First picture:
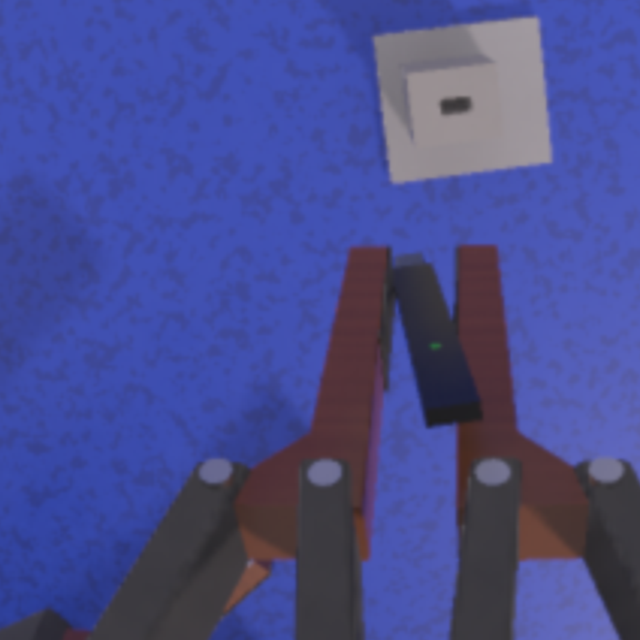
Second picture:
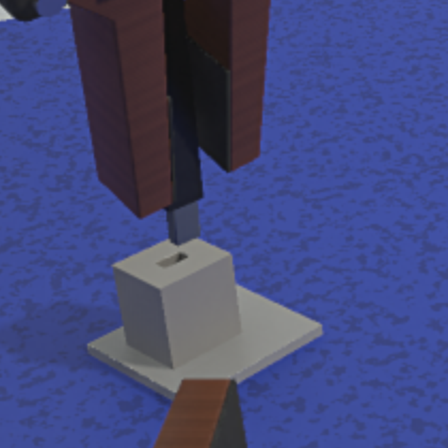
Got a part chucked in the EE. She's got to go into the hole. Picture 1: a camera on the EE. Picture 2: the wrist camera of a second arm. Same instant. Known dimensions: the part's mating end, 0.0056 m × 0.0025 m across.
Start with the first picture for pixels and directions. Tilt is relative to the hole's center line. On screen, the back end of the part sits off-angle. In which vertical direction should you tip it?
Up
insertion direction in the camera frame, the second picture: [-0.01, 0.85, 0.53]
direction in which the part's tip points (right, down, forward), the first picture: [-0.16, -0.26, 0.95]
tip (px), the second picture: [185, 239]
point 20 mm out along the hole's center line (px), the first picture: [467, 120]
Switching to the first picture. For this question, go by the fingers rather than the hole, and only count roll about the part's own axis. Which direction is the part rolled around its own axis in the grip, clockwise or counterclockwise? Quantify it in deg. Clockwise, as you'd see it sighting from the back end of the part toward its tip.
counterclockwise, 5°
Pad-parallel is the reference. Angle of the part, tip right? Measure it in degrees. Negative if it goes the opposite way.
-9
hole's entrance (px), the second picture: [172, 259]
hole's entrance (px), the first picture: [455, 105]
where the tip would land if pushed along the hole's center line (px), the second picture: [198, 328]
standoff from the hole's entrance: 19.3 mm
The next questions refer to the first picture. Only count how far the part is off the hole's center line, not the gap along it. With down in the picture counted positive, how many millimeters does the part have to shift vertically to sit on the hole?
-26.5 mm
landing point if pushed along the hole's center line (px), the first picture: [402, 233]
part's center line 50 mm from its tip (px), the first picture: [439, 367]
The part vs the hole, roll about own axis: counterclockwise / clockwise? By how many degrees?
0°
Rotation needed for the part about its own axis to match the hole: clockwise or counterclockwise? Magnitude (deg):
0°
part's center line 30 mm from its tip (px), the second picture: [168, 85]
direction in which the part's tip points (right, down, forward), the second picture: [-0.05, 0.84, 0.54]
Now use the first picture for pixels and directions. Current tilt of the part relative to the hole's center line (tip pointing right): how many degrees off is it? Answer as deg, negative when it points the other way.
-1
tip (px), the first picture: [408, 259]
